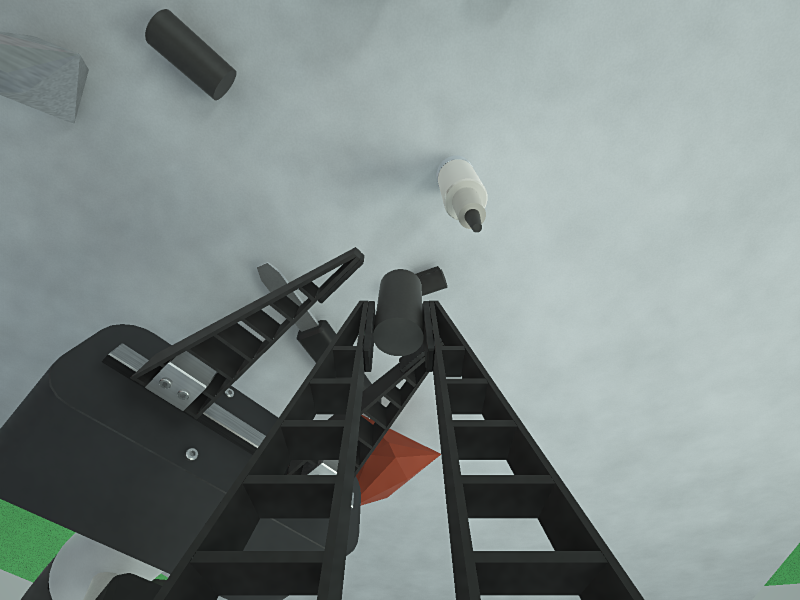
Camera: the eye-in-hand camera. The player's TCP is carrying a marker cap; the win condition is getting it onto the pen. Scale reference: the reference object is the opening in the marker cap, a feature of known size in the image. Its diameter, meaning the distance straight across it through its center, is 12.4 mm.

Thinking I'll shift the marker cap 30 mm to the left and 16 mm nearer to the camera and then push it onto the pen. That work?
No. That move goes the wrong way. Shift the marker cap 30 mm to the right and 16 mm nearer to the camera. Then push it straight on.
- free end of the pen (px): x=477, y=228
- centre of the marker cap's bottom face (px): x=400, y=286
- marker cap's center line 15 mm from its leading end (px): x=399, y=310
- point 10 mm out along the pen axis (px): x=482, y=240
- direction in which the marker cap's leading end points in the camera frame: [0.03, -0.57, 0.82]
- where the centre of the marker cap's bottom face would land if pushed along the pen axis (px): x=400, y=281
